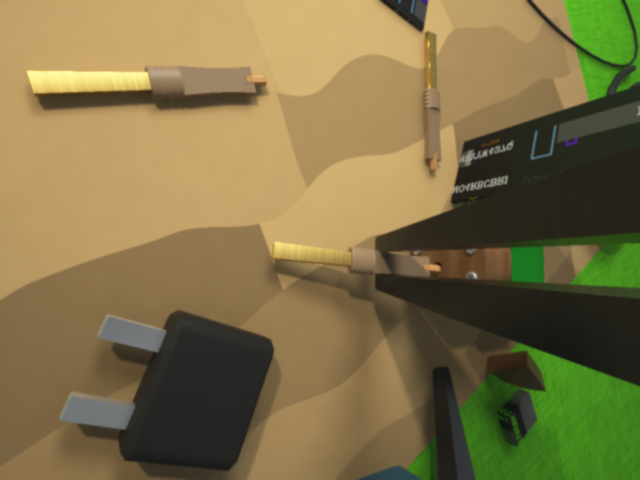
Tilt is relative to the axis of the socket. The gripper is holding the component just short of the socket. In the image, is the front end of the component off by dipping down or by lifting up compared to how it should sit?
down

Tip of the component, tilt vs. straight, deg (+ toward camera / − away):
13°

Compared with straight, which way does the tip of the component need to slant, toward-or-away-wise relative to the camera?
Away from the camera

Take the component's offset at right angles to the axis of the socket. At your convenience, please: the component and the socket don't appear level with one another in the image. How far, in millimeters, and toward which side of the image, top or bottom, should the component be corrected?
Toward the top, 1 mm

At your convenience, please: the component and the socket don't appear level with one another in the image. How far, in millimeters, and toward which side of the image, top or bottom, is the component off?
Toward the bottom, 1 mm
